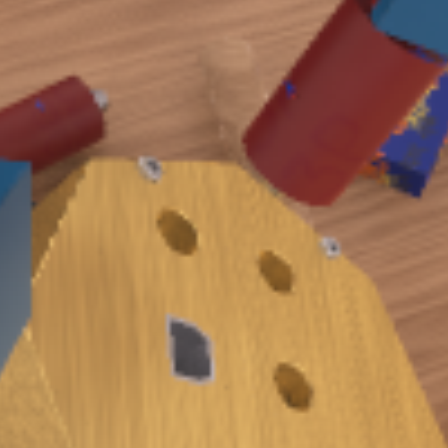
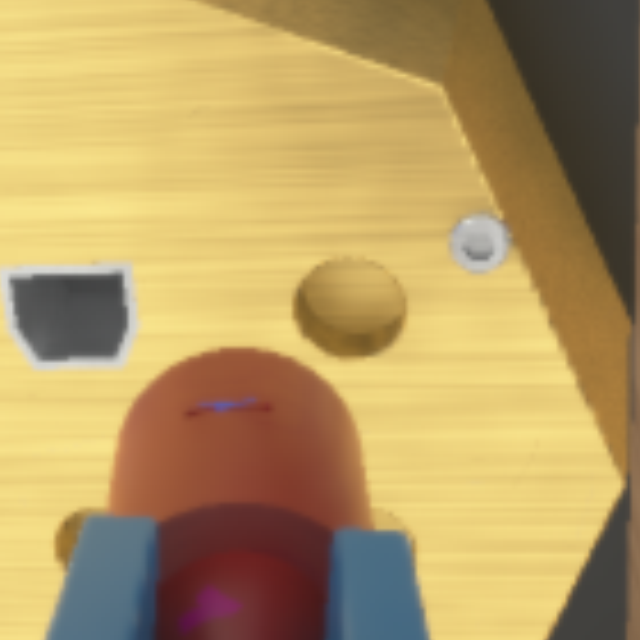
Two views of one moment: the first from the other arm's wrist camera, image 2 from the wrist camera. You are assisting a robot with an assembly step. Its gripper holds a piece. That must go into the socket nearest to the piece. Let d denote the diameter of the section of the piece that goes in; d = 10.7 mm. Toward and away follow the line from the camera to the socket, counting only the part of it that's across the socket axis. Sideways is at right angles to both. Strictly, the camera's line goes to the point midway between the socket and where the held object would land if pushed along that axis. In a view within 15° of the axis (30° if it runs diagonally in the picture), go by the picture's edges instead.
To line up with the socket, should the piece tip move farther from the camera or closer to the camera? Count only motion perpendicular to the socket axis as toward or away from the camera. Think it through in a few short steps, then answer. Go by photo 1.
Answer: Photo 1: tip at [274, 186], socket at [178, 231]
Photo 2: tip at [238, 443], socket at [349, 310]
Let g be the gap along the axis, d the offset away from photo 1's camera, and s the offset downward in photo 1
s ≈ 4.8 mm
In photo 1 it looks 21.9 mm out along the axis: 0.8 g + 0.6 d - 0.01 s = 21.9
In photo 2 it looks -7.5 mm across the axis (right is positive): 0.88 d - 0.47 s = -7.5
Solving: g = 31.9 mm, d = -6.0 mm
Final answer: farther
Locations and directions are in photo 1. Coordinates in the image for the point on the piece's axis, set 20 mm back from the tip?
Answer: [326, 120]
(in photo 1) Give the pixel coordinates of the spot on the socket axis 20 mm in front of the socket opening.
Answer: [236, 187]
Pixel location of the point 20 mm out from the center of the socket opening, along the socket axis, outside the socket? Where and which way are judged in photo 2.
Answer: [328, 394]
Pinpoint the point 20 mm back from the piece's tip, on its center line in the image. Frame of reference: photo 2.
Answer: [238, 516]
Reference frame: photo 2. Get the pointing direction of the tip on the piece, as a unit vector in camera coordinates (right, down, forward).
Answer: [0.06, -0.44, 0.90]
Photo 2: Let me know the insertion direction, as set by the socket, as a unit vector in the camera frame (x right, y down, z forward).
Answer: [0.21, -0.57, 0.79]
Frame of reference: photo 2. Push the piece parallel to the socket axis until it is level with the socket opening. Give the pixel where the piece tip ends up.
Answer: [282, 306]
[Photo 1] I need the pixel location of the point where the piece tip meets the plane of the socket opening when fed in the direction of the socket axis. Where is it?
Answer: [179, 257]
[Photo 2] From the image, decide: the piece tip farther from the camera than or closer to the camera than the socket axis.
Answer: farther
